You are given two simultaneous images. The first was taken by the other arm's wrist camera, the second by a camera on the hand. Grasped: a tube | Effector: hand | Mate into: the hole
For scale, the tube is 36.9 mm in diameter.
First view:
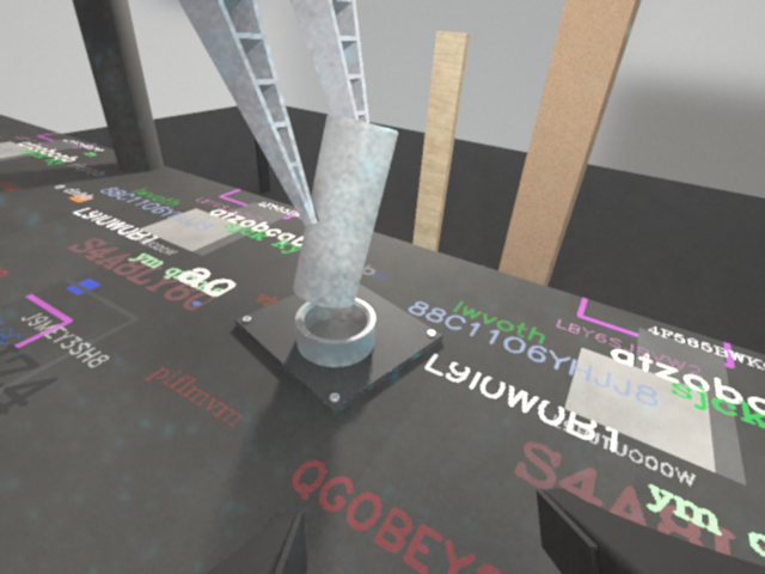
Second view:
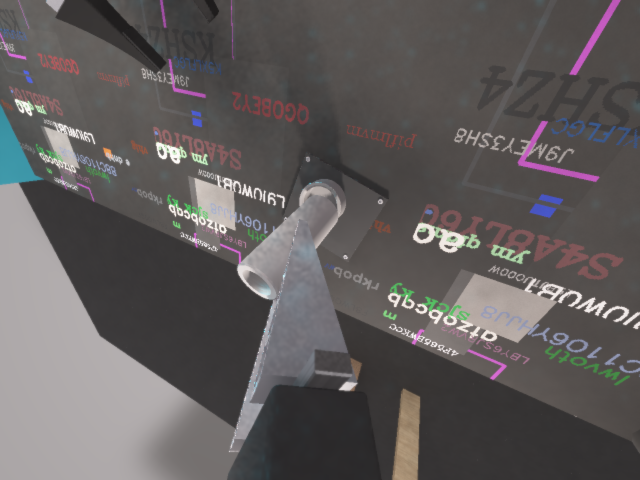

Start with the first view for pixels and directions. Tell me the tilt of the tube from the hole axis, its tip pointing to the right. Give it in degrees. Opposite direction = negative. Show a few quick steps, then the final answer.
Tip at (324, 293)
50 mm back along its center line: (343, 211)
If it were straight, that would be at (323, 214)
The difference has a component of 20.2 px to the right
At about 1.88 px/mm, that's 20.2 / 1.88 = 10.7 mm
Its tail end leans asin(10.7 / 50) = 12° that way, so its tip points to the left
Answer: -12

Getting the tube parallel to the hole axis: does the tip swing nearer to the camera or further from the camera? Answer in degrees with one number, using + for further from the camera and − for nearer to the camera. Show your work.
If it were straight, the tube would be seen about 56° from end-on
It's seen about 67° from end-on
Its tail end leans 67 - 56 = 11° further from the camera, so its tip points nearer to the camera
Answer: 11

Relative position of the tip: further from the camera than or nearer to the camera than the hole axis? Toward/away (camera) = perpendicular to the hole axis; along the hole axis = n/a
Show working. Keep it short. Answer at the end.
The first view: tip at (324, 293), hole at (336, 316)
The second view: tip at (321, 211), hole at (319, 205)
Let g be the gap along the axis, d the offset away from the first view's camera, and s the offset to the right in the first view
s ≈ -6.7 mm
In the first view it looks 13.6 mm out along the axis: 0.8 g + 0.6 d + 0.01 s = 13.6
In the second view it looks 6.7 mm across the axis (down is positive): 0.98 d - 0.2 s = 6.7
Solving: g = 13.0 mm, d = 5.5 mm
Answer: Further
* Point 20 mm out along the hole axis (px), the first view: (336, 288)
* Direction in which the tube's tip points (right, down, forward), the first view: [-0.25, 0.91, 0.34]
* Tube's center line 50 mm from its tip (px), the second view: (293, 242)
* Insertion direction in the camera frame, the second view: [0.39, -0.41, 0.83]
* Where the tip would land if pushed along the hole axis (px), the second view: (326, 207)
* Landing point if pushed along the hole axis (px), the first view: (324, 311)

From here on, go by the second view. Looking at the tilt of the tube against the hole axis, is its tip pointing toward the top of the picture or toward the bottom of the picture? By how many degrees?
Up, 15°

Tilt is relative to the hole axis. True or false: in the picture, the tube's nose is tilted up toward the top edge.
True
